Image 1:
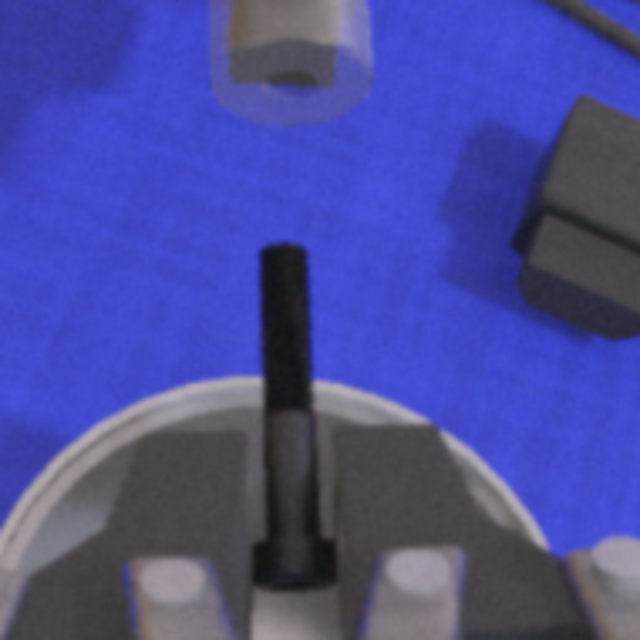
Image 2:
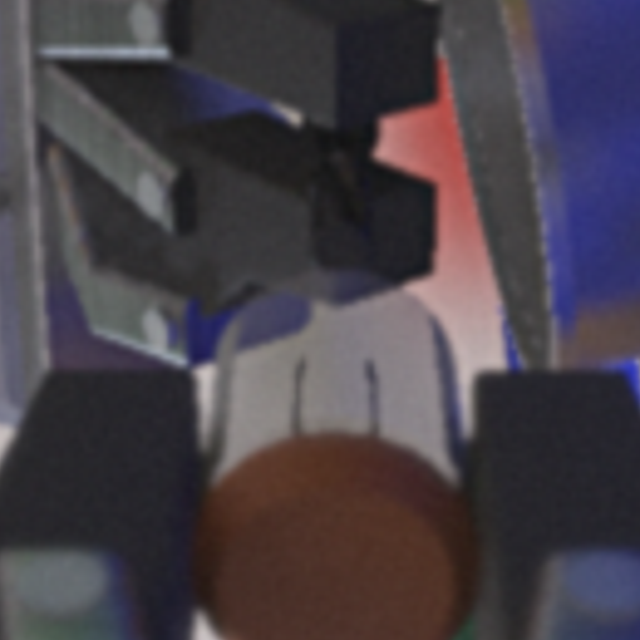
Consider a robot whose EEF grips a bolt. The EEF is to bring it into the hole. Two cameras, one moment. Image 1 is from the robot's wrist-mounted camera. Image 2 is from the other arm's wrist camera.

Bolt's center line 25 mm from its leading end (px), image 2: [340, 144]

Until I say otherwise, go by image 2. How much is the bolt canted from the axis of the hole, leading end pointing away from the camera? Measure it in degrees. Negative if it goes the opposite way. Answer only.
0
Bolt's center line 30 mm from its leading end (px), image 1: [294, 565]
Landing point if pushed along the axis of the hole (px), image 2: [341, 359]
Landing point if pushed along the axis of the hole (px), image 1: [278, 88]
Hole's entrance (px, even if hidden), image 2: [335, 377]
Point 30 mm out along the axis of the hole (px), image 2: [335, 214]
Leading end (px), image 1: [283, 251]
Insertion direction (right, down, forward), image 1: [-0.04, -0.91, 0.42]
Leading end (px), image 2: [340, 252]
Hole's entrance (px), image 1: [292, 86]
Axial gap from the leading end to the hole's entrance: 18.6 mm
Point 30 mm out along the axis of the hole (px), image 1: [302, 362]

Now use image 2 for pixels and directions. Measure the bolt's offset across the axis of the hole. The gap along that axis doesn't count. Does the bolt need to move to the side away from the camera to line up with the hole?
Yes
